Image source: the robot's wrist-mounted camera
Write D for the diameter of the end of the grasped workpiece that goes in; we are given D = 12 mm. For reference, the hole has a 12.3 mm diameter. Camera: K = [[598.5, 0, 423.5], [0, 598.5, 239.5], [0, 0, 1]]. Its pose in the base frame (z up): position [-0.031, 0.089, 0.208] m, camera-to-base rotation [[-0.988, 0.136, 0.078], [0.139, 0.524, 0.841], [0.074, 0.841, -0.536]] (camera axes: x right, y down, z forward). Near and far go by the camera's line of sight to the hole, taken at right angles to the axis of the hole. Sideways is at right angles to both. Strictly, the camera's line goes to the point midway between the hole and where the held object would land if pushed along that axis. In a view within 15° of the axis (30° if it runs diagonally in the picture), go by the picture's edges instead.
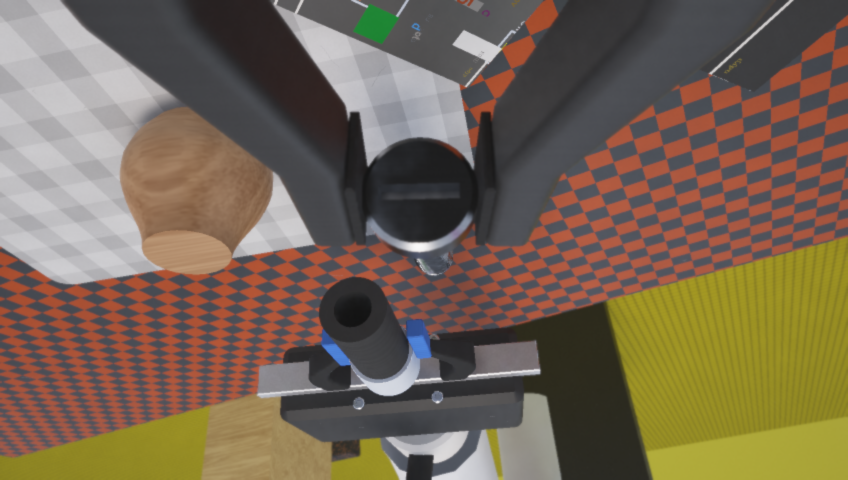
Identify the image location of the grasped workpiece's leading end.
(434, 256)
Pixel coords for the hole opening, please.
(352, 308)
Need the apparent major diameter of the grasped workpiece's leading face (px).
37
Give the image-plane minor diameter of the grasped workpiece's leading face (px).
36
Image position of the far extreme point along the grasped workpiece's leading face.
(426, 240)
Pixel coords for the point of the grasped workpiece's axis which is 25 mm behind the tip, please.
(430, 240)
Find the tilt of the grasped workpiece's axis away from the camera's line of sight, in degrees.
10
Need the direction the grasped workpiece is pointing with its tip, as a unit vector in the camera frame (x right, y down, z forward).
[0.06, 0.20, 0.98]
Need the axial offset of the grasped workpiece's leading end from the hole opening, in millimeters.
7.4
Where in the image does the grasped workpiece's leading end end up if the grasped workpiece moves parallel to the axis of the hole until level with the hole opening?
(436, 267)
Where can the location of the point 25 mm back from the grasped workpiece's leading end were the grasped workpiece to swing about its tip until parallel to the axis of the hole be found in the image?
(423, 217)
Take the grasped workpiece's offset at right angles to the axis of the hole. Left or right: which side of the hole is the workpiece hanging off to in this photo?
right
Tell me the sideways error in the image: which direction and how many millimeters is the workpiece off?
Right, 29.8 mm
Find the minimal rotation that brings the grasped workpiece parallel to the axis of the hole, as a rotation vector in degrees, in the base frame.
[16, 0, 3]
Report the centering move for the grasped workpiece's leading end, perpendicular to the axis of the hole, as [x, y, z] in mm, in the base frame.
[27.9, 0.8, 10.5]
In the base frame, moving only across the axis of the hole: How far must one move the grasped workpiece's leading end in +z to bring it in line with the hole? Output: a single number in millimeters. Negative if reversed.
10.5
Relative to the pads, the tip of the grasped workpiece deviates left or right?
right
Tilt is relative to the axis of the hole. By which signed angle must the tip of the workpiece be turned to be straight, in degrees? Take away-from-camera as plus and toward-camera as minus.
-16°
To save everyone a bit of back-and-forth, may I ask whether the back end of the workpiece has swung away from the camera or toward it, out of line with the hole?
Toward
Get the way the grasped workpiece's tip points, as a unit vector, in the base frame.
[0.05, 0.93, -0.35]
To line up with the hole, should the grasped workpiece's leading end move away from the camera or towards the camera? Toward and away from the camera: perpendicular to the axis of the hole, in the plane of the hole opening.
towards
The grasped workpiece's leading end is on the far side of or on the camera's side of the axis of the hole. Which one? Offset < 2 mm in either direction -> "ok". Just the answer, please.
ok
